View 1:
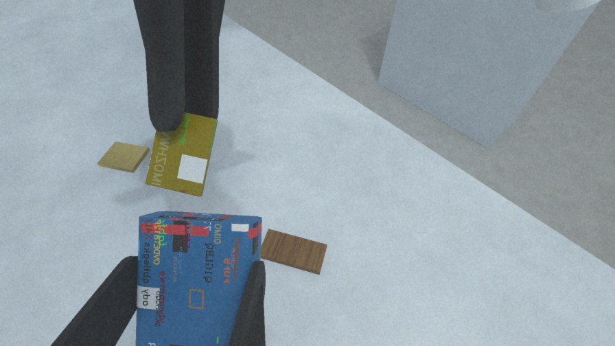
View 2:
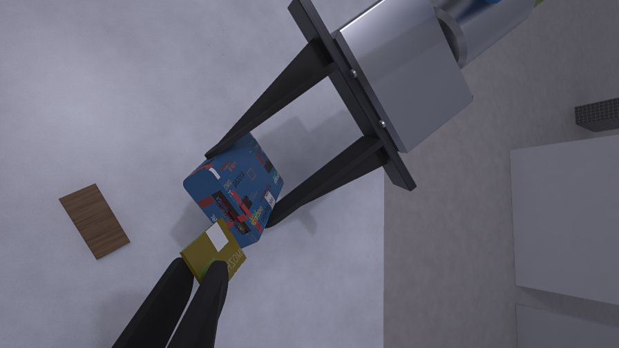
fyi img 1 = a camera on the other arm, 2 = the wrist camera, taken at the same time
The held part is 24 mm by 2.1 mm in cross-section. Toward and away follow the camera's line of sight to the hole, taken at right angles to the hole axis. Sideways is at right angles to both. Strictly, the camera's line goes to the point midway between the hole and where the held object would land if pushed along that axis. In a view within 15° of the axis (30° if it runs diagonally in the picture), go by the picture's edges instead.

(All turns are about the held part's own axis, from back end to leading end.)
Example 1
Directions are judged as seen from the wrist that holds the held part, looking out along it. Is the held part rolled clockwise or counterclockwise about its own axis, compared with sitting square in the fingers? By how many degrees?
31° counterclockwise
